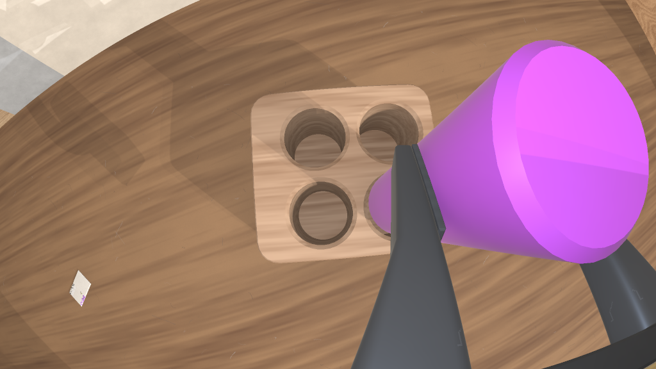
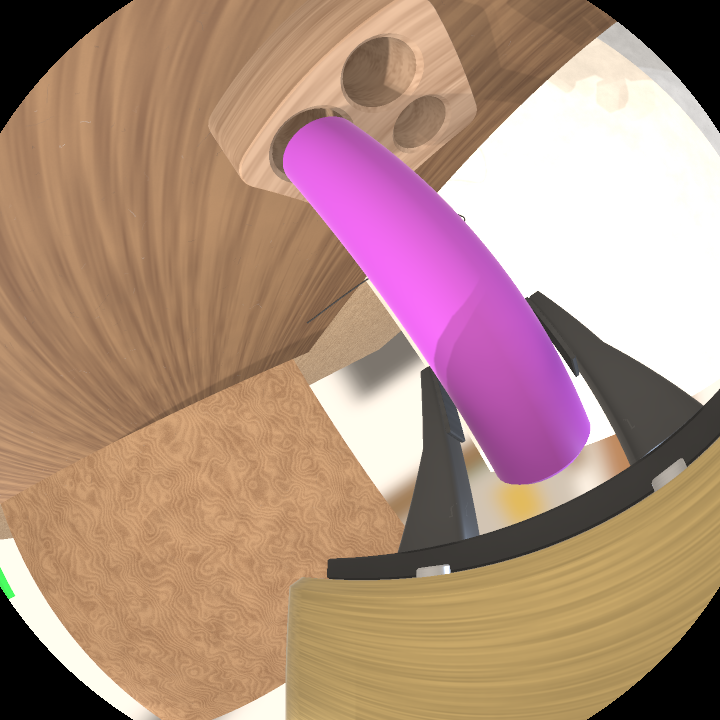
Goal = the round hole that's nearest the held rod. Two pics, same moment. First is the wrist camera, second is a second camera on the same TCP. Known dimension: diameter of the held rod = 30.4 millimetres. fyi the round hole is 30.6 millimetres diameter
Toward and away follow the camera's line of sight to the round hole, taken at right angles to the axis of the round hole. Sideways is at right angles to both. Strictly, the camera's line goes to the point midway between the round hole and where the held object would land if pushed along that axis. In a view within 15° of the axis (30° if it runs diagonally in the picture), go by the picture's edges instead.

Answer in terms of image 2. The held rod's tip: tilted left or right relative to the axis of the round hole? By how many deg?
0.0°
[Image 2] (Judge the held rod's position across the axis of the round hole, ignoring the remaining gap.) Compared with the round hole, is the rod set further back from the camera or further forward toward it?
Further back
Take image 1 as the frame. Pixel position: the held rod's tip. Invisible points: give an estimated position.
(399, 202)
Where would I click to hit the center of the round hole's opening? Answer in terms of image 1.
(398, 206)
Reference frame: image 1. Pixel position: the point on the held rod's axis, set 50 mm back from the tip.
(432, 193)
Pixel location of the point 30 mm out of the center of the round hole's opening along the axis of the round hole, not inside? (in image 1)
(415, 202)
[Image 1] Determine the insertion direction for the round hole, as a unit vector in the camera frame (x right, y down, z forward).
[0.00, 0.12, 0.99]
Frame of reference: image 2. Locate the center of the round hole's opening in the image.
(314, 146)
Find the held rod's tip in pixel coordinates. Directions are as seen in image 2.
(320, 150)
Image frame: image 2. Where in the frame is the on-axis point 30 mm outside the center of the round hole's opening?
(360, 189)
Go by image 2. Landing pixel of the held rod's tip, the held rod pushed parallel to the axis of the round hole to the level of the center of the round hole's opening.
(316, 147)
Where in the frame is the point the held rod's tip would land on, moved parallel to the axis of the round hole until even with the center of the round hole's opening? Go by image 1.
(398, 203)
